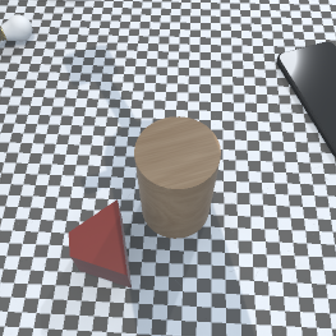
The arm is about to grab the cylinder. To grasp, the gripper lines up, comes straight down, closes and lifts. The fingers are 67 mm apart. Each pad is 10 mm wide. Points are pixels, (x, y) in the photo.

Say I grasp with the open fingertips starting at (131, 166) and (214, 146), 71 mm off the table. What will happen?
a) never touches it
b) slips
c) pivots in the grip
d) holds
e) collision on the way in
d
